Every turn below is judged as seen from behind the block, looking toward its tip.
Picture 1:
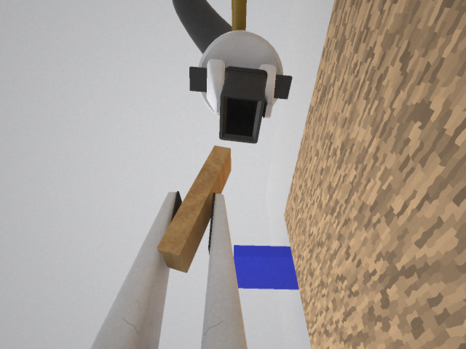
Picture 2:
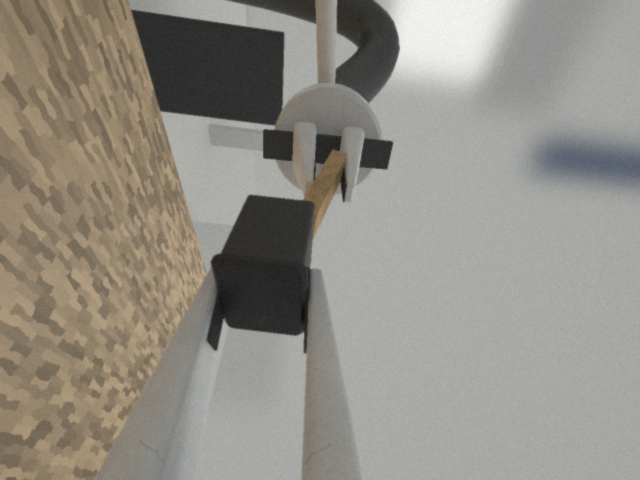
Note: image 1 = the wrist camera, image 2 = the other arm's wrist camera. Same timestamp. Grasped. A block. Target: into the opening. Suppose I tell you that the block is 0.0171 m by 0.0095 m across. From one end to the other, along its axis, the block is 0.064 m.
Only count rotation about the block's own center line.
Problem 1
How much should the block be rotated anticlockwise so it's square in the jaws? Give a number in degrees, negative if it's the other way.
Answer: -3
